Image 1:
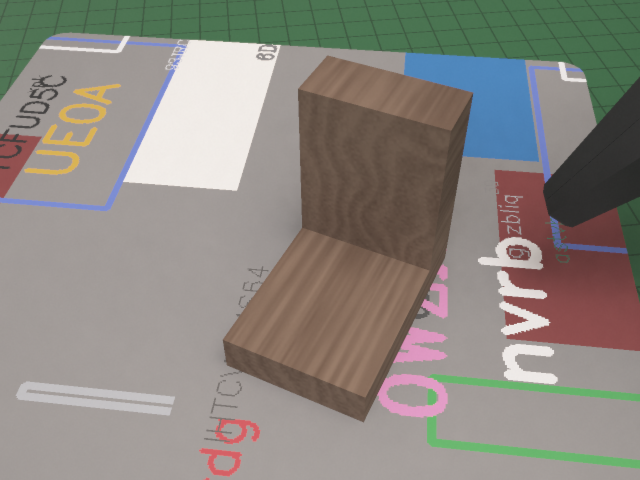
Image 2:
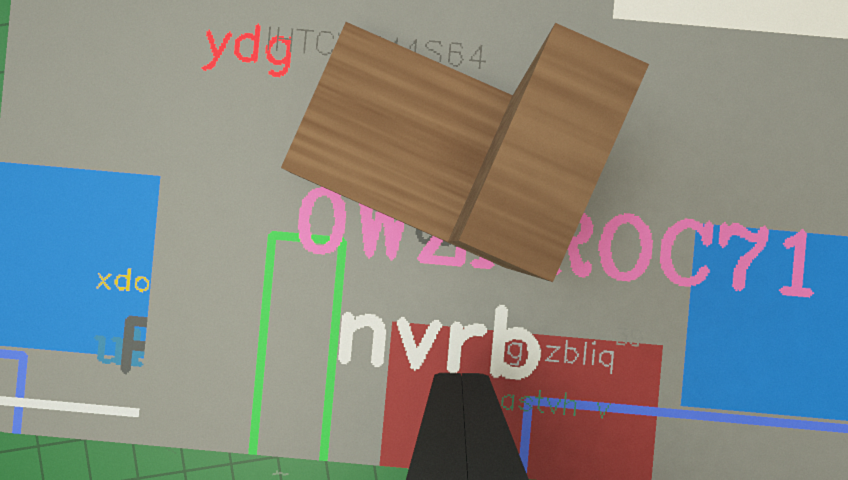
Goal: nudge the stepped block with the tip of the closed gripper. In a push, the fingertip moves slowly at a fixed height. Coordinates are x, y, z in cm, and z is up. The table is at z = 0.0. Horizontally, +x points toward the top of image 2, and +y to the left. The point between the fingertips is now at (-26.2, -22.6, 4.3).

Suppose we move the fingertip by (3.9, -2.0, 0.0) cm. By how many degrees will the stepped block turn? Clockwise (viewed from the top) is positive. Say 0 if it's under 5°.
-14

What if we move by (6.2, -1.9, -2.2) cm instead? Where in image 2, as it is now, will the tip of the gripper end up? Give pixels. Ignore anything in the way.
(517, 159)

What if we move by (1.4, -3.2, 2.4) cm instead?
(611, 344)

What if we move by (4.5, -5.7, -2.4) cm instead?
(642, 216)

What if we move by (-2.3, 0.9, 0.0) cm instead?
(425, 470)

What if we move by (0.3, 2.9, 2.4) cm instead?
(337, 393)

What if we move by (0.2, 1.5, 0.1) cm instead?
(403, 376)
